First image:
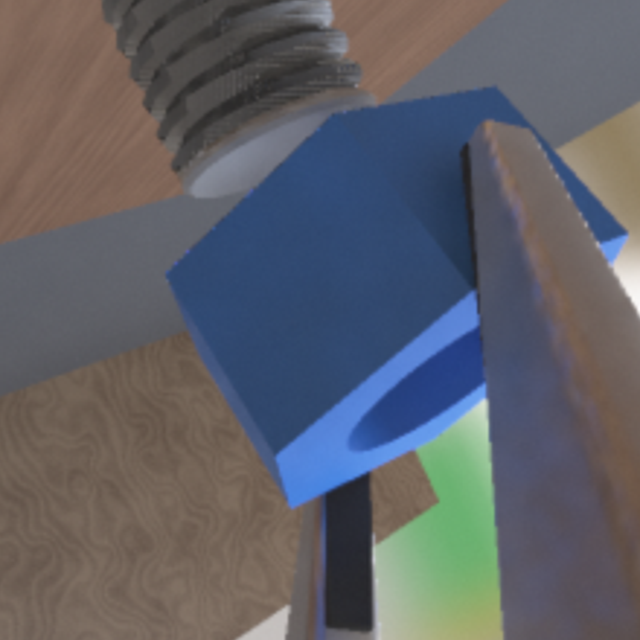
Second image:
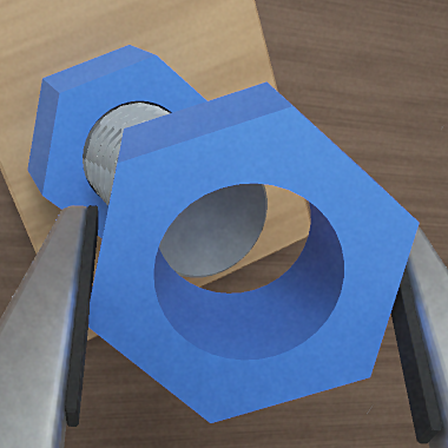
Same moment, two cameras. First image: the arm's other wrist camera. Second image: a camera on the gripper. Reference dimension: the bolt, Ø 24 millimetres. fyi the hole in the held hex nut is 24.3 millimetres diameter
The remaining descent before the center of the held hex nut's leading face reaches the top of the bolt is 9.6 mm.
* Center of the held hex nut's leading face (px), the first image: (337, 225)
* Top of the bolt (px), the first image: (282, 153)
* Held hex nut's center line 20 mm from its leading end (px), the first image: (447, 376)
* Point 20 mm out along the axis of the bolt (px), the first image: (361, 321)
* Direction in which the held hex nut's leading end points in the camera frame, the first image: [-0.52, -0.73, 0.43]
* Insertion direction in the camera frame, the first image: [-0.41, -0.89, 0.18]
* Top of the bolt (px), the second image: (207, 215)
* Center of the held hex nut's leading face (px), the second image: (232, 221)
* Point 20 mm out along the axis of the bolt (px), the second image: (261, 261)
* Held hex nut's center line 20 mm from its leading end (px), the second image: (248, 273)
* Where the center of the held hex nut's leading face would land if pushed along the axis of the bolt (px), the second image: (208, 202)
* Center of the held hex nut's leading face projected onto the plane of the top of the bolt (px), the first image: (301, 147)
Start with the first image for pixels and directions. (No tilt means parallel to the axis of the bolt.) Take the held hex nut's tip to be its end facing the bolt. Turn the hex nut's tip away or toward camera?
toward
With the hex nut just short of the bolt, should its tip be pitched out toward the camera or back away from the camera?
Out toward the camera
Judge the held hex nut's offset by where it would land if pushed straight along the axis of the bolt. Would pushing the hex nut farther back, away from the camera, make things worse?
Yes
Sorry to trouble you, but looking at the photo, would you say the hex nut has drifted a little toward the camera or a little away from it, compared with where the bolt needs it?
away
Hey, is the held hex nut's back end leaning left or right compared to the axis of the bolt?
Right
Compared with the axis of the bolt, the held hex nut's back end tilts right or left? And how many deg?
Right, 10°
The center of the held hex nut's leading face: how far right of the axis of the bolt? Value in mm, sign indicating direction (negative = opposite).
+2.1
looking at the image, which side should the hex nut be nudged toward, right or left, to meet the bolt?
left
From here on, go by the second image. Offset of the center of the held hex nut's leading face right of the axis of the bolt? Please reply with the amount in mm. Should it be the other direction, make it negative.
+0.1
